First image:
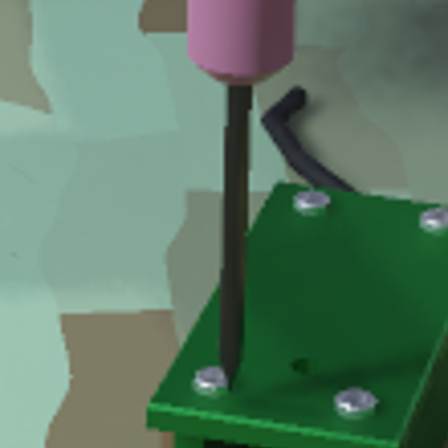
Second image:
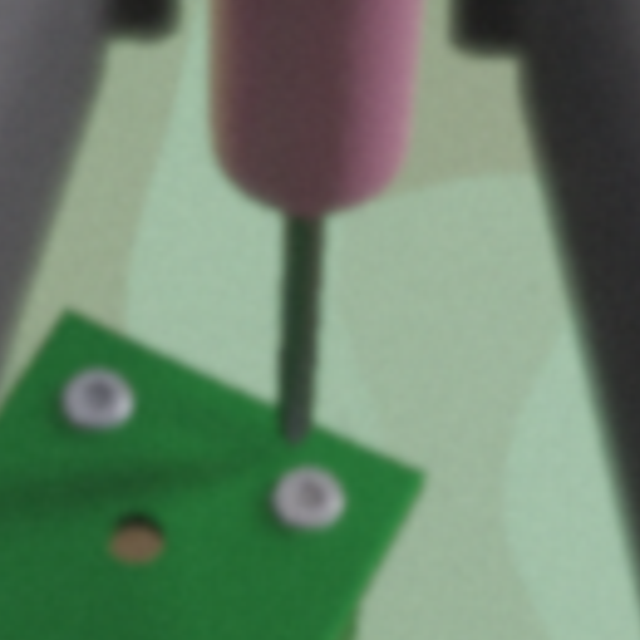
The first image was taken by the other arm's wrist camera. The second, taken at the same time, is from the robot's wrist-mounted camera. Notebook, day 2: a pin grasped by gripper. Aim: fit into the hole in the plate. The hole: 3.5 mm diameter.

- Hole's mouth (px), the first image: (308, 366)
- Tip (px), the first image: (229, 389)
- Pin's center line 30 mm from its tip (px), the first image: (238, 114)
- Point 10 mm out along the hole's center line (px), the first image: (312, 279)
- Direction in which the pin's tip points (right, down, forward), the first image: [-0.04, 0.86, 0.51]
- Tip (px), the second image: (293, 447)
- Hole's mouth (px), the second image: (136, 536)
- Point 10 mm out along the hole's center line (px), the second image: (131, 467)
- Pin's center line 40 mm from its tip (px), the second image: (310, 91)
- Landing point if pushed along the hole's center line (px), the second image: (292, 457)
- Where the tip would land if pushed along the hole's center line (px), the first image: (229, 401)
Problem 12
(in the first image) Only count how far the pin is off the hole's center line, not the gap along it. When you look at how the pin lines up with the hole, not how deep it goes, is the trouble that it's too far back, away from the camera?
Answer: No
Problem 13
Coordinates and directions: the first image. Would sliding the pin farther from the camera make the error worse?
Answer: No
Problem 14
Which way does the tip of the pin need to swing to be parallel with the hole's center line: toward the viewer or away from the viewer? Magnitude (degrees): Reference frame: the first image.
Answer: 0°
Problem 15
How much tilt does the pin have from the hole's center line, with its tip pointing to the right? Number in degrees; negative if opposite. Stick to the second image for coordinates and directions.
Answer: 0
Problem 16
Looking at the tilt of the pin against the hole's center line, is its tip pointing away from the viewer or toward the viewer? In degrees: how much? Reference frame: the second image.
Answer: 0°
